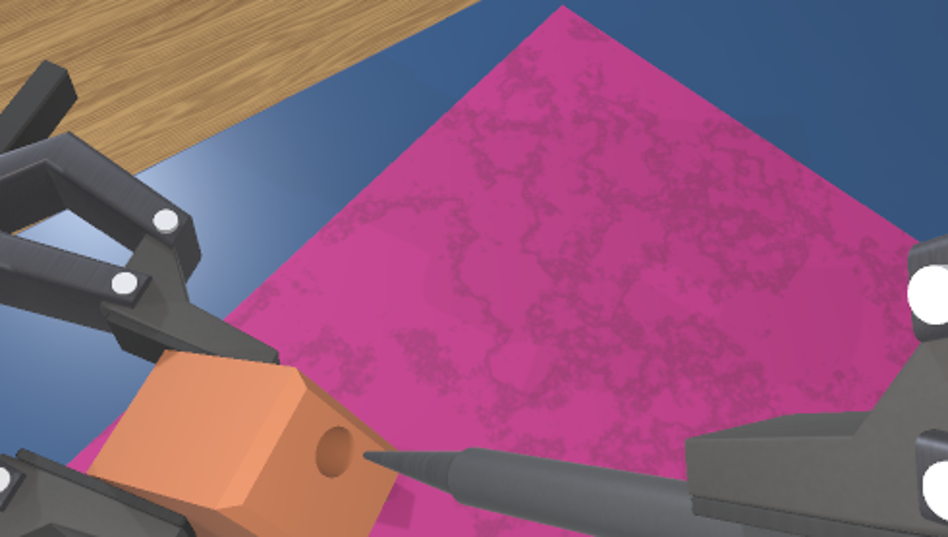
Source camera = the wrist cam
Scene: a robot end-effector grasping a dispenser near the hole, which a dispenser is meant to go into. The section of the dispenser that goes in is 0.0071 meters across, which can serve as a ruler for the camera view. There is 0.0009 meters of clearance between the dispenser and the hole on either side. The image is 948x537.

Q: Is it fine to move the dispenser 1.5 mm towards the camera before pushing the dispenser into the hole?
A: No. Tilt the dispenser's rear end 15 degrees away from the camera, pivoting on its tip. Then make that move, and guide it straight in.

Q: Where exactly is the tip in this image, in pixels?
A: (366, 455)

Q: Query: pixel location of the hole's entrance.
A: (335, 452)

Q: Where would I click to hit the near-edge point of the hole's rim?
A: (316, 448)

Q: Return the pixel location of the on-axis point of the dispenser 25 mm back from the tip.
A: (445, 470)

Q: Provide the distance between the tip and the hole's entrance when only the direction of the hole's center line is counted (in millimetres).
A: 6.3

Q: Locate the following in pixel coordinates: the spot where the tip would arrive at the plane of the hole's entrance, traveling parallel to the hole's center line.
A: (342, 450)

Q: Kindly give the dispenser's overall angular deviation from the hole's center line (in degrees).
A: 15
